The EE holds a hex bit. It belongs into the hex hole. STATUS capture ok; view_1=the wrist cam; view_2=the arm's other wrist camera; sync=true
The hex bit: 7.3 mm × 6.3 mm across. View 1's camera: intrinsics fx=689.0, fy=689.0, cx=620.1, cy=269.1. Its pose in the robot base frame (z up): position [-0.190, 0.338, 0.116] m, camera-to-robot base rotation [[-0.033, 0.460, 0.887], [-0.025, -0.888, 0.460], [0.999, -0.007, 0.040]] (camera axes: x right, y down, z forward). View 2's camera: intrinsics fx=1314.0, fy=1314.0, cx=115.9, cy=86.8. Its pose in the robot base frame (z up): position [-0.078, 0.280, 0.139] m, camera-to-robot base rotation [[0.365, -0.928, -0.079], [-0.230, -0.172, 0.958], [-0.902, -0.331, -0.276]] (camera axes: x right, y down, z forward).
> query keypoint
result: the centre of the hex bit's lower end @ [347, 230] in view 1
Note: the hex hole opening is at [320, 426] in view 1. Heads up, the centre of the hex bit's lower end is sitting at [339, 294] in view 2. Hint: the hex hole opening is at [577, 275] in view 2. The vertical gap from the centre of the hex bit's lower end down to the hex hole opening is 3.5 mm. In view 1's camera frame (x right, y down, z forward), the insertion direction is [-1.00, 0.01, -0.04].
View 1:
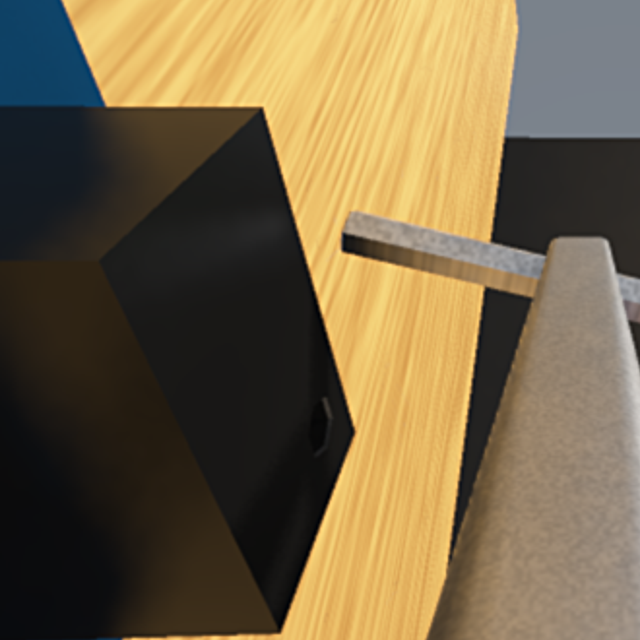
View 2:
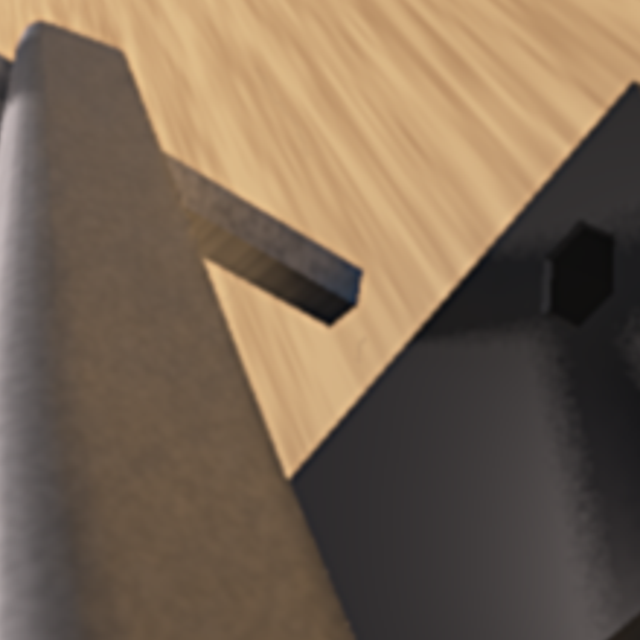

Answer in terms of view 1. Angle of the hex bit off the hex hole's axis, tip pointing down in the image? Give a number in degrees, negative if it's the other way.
-14

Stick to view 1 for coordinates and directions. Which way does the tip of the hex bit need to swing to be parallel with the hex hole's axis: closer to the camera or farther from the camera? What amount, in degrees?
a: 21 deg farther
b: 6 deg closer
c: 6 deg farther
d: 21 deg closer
c
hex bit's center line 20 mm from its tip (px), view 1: [478, 262]
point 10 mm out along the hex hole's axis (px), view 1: [389, 425]
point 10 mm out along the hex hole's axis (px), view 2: [467, 235]
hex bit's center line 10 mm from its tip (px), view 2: [264, 251]
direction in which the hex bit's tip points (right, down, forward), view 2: [0.76, 0.47, 0.45]
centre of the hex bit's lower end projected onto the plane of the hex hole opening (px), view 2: [370, 304]
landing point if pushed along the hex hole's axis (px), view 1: [323, 230]

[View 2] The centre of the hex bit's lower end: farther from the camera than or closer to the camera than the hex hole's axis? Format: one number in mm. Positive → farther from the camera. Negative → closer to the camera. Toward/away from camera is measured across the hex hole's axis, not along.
28.1

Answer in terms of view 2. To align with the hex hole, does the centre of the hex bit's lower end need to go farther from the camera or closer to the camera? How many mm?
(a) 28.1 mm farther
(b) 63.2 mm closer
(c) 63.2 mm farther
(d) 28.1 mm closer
d

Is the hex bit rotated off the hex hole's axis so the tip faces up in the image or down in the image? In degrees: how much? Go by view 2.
9 deg down

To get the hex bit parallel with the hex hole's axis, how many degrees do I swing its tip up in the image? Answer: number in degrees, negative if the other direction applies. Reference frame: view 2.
9
